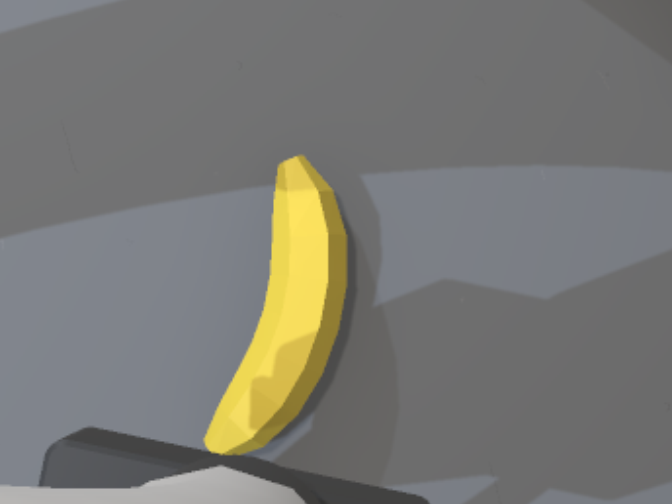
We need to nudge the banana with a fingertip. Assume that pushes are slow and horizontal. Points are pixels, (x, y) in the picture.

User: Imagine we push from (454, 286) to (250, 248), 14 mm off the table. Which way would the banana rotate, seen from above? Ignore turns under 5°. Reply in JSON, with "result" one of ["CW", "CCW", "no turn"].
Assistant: {"result": "CCW"}
